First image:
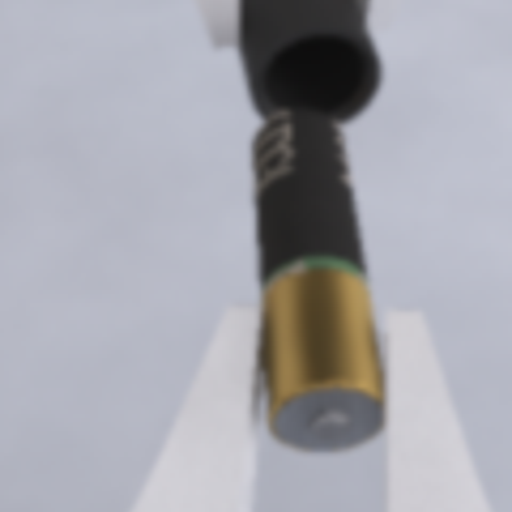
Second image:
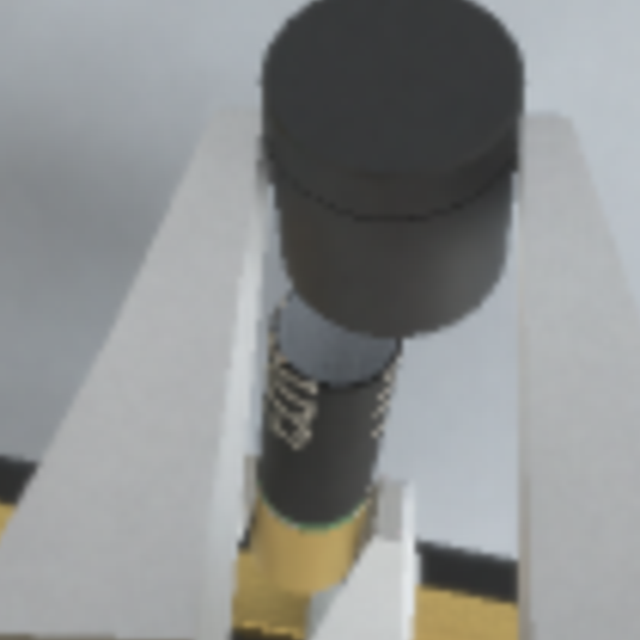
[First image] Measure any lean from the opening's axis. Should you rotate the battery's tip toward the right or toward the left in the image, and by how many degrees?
Toward the left, 6°
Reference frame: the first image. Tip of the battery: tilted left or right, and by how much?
Right by 6°
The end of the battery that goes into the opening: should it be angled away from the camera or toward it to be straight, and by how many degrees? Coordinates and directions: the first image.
Toward the camera, 5°
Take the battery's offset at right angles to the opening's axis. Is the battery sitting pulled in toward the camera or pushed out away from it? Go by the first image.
Pulled in toward the camera, 3 mm.
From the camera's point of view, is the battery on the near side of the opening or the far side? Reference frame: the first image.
The near side.
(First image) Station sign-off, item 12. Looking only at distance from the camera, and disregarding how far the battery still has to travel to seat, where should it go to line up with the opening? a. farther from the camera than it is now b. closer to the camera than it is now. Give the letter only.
a
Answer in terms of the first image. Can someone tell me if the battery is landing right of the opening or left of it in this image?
It's landing left of it.
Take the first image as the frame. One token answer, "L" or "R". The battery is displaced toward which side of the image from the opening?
L
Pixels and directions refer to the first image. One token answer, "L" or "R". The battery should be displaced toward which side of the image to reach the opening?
R
